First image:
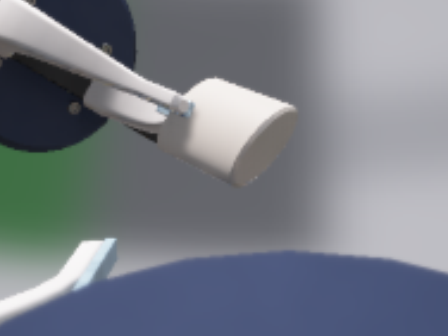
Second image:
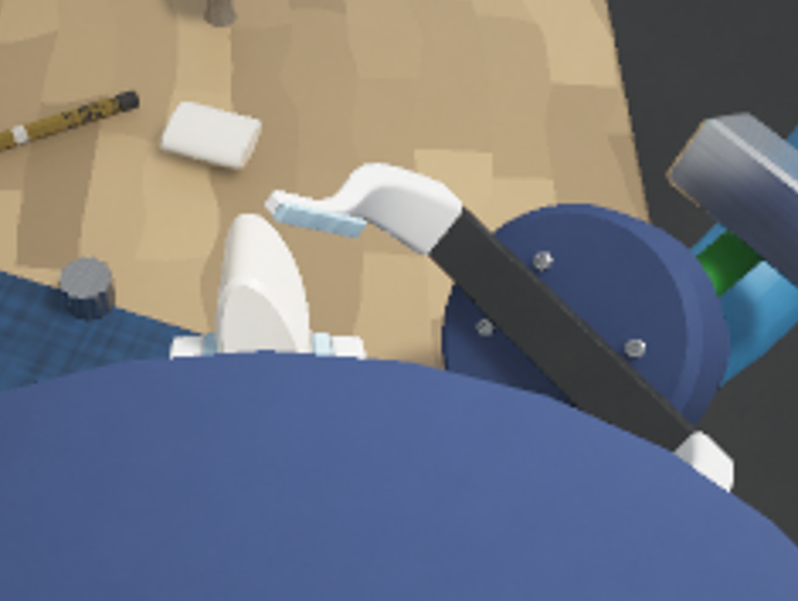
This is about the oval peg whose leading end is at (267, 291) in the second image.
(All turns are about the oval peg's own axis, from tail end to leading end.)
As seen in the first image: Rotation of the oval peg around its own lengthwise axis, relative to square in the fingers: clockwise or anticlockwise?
Clockwise

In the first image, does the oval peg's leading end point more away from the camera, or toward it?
Toward

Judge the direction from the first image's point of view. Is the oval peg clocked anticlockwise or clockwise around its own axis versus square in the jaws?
Clockwise
